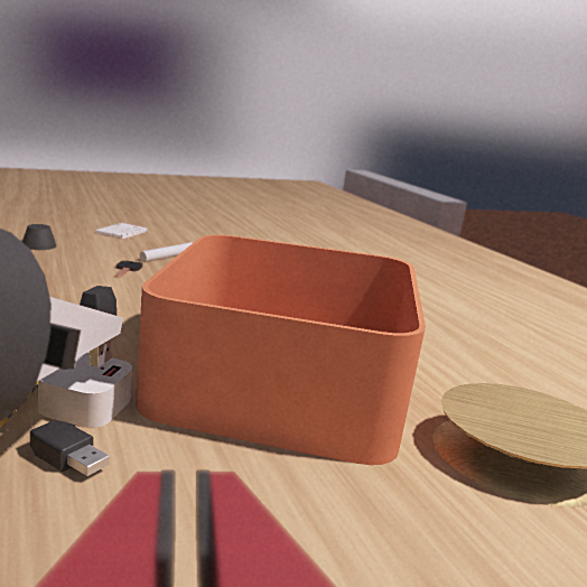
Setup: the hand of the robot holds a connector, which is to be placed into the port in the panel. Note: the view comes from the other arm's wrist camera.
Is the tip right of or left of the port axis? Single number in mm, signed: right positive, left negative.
-5.3

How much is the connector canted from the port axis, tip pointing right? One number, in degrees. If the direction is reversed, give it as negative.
4

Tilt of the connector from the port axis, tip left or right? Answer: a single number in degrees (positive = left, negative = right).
-4

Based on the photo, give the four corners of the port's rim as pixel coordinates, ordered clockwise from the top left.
[101, 374], [113, 365], [122, 367], [111, 376]

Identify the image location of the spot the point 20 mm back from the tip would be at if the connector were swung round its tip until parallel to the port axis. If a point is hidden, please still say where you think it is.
[102, 321]

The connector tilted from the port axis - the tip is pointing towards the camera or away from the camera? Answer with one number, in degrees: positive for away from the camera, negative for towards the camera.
-3

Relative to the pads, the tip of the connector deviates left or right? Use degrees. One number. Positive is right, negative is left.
5

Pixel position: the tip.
[101, 362]

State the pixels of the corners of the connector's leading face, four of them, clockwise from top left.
[90, 366], [103, 357], [111, 358], [98, 367]

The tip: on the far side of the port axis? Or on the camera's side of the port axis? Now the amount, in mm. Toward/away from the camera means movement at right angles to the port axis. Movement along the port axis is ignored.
9.3 mm to the camera's side

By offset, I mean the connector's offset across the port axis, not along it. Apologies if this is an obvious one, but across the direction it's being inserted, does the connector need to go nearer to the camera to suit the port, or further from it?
further

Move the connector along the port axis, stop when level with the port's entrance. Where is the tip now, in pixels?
[100, 379]
